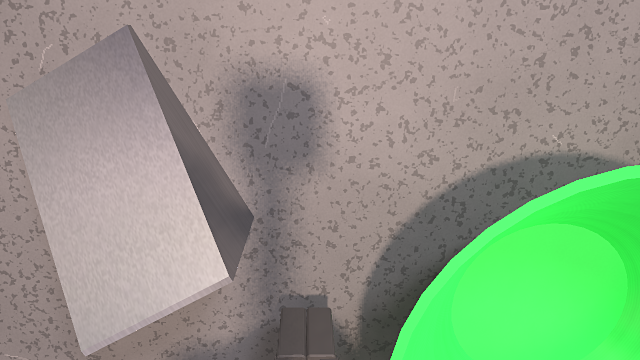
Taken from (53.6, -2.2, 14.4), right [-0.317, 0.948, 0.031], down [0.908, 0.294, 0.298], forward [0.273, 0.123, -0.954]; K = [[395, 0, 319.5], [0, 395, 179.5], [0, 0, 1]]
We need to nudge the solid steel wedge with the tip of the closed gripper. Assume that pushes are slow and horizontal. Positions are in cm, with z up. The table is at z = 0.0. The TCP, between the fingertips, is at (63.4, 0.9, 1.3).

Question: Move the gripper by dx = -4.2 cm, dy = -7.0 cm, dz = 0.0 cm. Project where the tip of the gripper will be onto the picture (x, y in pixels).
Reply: (150, 181)

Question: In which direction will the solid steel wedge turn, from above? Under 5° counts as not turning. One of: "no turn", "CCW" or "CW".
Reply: CCW
